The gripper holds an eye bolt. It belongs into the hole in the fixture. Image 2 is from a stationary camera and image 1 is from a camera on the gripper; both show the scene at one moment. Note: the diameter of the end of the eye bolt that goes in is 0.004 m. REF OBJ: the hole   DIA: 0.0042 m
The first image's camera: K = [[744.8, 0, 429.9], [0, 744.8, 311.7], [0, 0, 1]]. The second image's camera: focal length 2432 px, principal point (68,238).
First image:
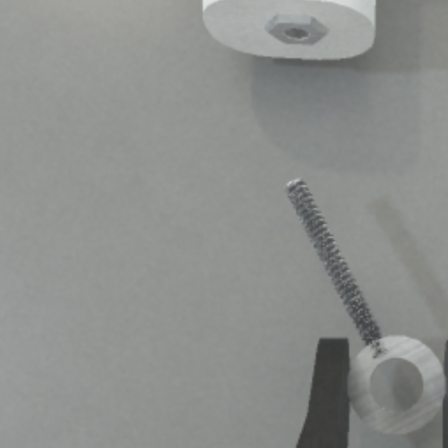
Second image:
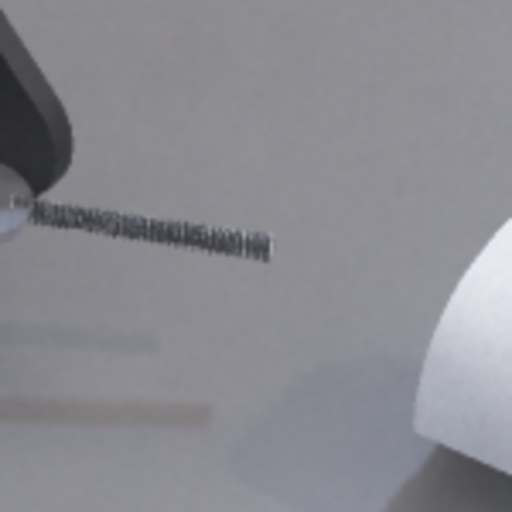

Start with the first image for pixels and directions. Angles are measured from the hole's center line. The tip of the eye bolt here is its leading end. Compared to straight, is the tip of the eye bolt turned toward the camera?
No

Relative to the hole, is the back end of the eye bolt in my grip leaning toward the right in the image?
Yes

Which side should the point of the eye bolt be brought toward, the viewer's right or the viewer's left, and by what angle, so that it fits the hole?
The viewer's right, 27°

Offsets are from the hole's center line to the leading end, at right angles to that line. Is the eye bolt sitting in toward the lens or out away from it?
out
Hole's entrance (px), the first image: (296,34)
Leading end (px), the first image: (293,183)
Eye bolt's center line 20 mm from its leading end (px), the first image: (346,285)
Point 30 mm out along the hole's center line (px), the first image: (292,208)
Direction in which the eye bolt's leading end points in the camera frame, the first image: [-0.46, -0.88, 0.09]
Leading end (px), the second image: (272,248)
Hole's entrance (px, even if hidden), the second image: (457,316)
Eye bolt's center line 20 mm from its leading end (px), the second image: (115,224)
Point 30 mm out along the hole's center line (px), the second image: (241,224)
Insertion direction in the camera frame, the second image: [0.85, 0.37, -0.38]
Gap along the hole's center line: 25 mm
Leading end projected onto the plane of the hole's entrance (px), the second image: (455,326)
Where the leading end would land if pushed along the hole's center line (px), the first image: (297,38)
